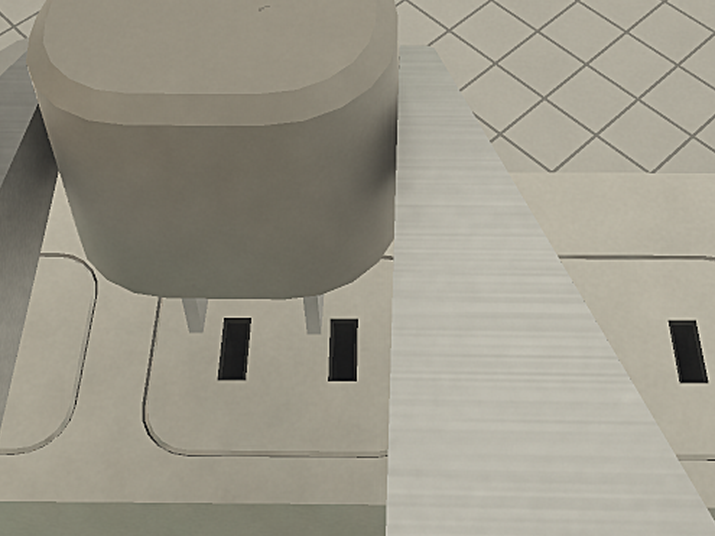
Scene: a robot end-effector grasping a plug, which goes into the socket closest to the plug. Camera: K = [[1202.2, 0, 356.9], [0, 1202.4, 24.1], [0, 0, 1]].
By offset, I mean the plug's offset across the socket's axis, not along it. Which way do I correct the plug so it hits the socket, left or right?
right
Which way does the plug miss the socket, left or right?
left
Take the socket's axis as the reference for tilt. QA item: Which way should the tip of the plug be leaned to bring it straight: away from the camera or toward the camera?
The tip should be leaned 4° away from the camera.
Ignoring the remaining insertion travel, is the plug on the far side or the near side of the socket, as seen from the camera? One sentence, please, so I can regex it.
It is on the near side.
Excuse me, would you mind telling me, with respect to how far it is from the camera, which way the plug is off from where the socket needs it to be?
Too near the camera
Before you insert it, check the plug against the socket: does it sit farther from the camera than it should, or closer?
Closer
